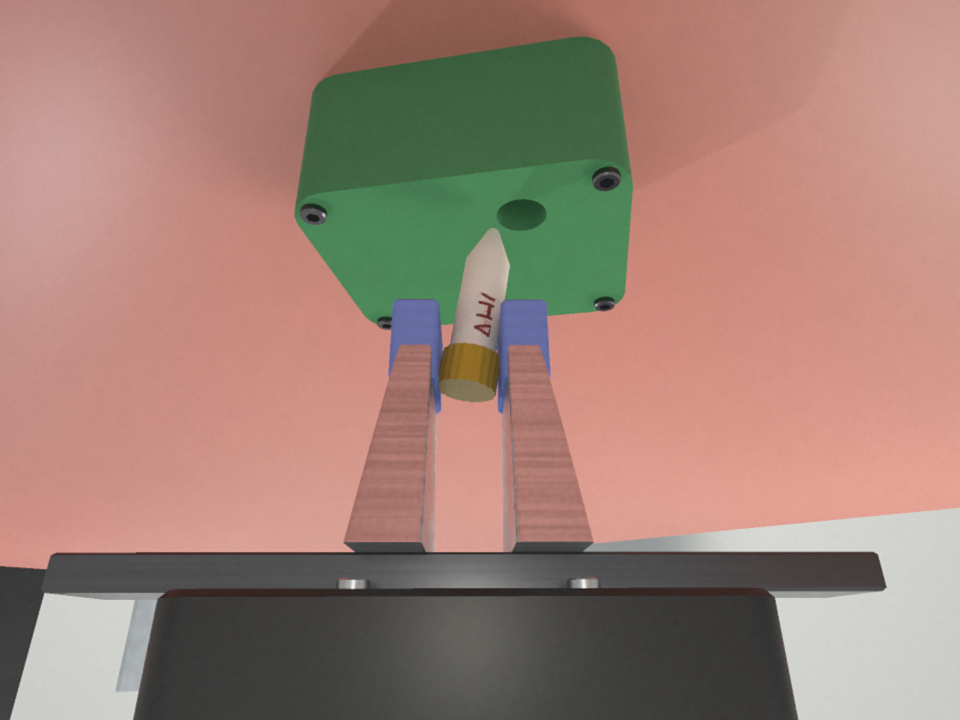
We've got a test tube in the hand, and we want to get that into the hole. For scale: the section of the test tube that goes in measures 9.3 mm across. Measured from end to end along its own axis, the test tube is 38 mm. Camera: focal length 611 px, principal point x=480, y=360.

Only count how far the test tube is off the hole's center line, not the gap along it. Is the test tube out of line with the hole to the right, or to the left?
left
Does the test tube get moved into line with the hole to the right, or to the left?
right
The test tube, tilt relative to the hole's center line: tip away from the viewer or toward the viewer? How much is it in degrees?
1 degree away
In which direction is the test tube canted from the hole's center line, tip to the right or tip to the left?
Right
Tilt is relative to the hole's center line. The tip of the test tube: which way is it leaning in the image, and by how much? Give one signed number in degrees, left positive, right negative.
-9°
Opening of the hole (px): x=521, y=215
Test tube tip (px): x=493, y=231
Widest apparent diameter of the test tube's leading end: 11 px
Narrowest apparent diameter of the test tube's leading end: 6 px
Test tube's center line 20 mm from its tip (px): x=479, y=311
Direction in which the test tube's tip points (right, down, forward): [0.15, -0.90, 0.41]
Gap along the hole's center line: 4.3 mm
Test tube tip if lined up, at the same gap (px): x=522, y=231
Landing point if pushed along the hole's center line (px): x=493, y=215
